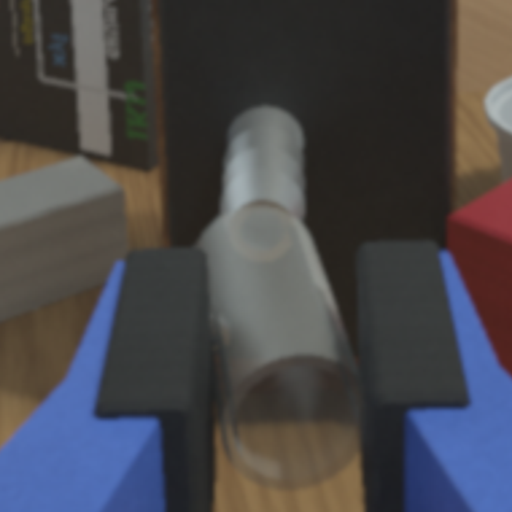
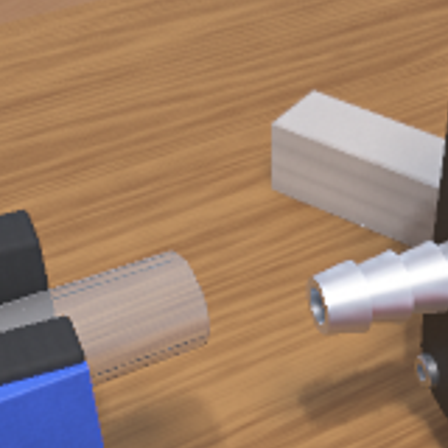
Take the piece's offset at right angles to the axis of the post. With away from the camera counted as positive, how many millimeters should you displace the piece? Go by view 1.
6.2 mm
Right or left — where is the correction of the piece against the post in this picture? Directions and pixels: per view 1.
Right
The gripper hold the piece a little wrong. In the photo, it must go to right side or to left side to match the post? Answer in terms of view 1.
Right side
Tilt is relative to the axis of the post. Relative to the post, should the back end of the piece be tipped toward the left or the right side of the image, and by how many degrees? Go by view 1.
Toward the left side, 9 degrees
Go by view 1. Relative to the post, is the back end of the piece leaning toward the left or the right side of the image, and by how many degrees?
Toward the right side, 9 degrees
